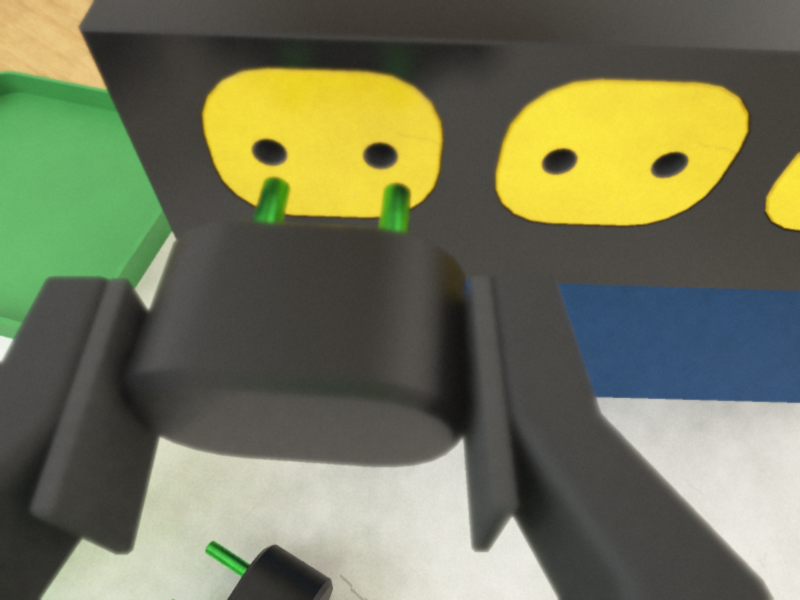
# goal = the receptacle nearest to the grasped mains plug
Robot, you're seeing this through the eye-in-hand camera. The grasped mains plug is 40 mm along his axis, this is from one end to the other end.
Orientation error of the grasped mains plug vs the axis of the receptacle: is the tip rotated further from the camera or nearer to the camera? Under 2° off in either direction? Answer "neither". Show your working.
If it were straight, the grasped mains plug would be seen about 45° from end-on
It's seen about 46° from end-on
Its rear end leans 46 - 45 = 1° further from the camera, so its tip points nearer to the camera
Answer: neither
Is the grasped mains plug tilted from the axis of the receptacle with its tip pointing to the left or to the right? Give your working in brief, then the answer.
Tip at (337, 187)
30 mm back along its center line: (307, 356)
If it were straight, that would be at (318, 355)
The difference has a component of 11.3 px to the left
At about 7.85 px/mm, that's 11.3 / 7.85 = 1.4 mm
Its rear end leans asin(1.4 / 30) = 3° that way, so its tip points to the right
Answer: Right
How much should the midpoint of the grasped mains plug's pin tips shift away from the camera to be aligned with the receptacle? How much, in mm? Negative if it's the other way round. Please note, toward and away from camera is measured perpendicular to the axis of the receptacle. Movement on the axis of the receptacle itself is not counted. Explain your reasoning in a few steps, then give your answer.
Tip at (337, 187), receptacle at (325, 154)
Gap along the axis ≈ 10.6 mm
Pushed straight in, it lands at (341, 142)
Its miss has a component of 14.8 px nearer to the camera
Scale that way ≈ 4.55 px/mm
Offset = 14.8 / 4.55 = 3.3 mm
Answer: 3.3
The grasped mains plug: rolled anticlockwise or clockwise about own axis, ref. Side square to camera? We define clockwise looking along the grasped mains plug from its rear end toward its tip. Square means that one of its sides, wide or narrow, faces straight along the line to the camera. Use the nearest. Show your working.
Across its tip, its midline runs from (264, 183) to (410, 191)
Square to the camera, that would run from (262, 172) to (408, 201)
So it's rolled about 12° anticlockwise
Answer: Anticlockwise
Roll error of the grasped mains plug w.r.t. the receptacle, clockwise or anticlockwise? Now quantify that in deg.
Anticlockwise, 1°
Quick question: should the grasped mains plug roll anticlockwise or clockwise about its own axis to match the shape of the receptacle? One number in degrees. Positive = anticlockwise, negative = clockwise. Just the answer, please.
-1
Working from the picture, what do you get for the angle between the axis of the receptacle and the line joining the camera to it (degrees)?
42°
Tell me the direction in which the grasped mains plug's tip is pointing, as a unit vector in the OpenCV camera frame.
[0.07, -0.84, 0.54]
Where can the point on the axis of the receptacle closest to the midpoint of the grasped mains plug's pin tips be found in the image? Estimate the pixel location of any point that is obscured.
(319, 199)
